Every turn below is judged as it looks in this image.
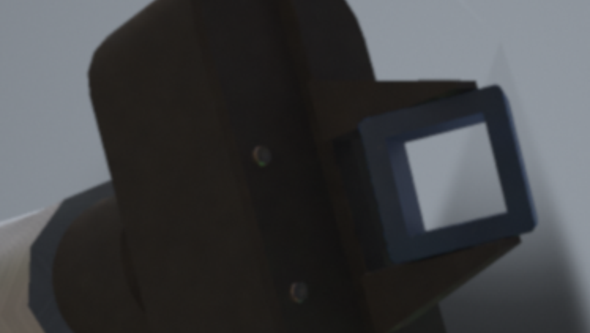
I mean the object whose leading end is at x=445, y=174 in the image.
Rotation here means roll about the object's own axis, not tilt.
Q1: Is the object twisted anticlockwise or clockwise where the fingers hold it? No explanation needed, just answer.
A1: clockwise
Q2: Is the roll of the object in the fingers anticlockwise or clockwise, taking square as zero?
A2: clockwise
